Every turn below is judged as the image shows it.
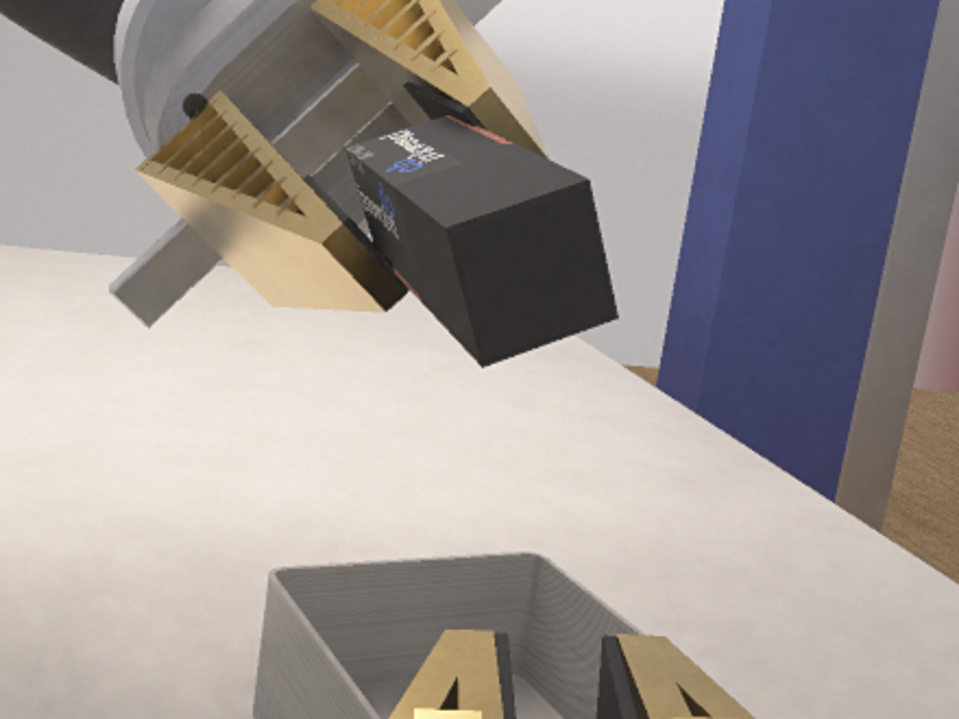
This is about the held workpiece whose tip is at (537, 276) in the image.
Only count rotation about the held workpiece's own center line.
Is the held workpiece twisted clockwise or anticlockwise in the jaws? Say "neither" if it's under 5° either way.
Clockwise
